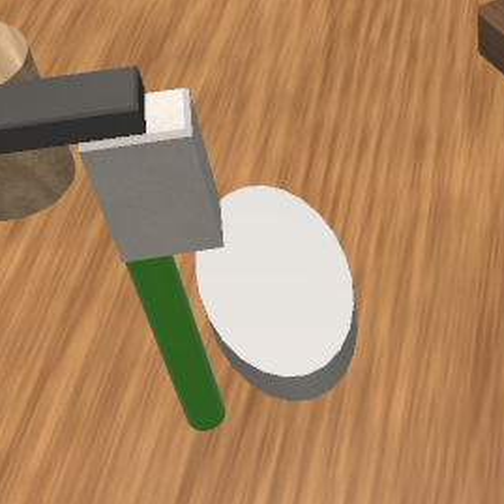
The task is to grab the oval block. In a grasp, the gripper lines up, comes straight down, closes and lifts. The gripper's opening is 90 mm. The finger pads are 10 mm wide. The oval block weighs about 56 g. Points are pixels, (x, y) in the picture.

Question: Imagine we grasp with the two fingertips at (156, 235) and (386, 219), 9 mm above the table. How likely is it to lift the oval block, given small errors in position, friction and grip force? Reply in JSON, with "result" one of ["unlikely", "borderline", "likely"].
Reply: {"result": "borderline"}
